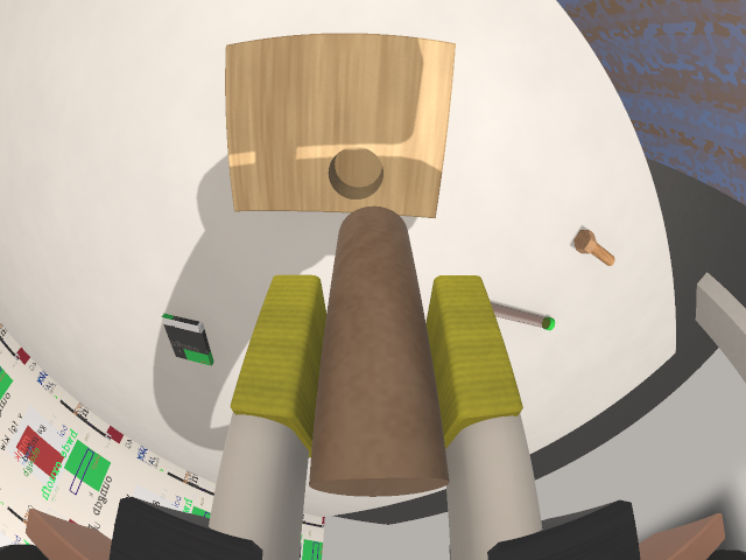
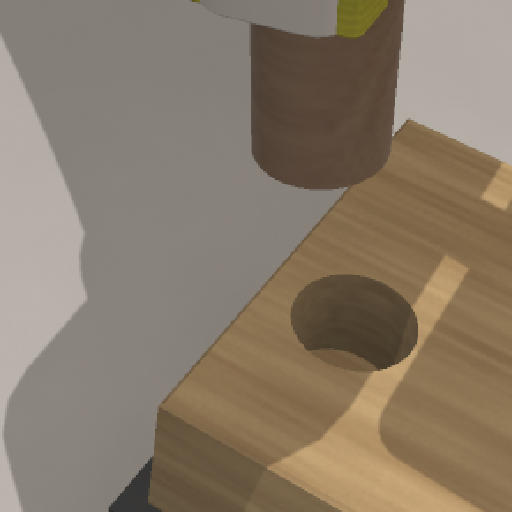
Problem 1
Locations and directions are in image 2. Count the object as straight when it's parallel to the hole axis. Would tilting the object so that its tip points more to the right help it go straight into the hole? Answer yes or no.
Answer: no
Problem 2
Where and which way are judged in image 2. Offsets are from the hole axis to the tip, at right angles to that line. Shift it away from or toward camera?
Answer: Away
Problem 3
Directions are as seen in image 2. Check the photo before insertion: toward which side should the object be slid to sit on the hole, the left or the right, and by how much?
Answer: The right, 11 mm
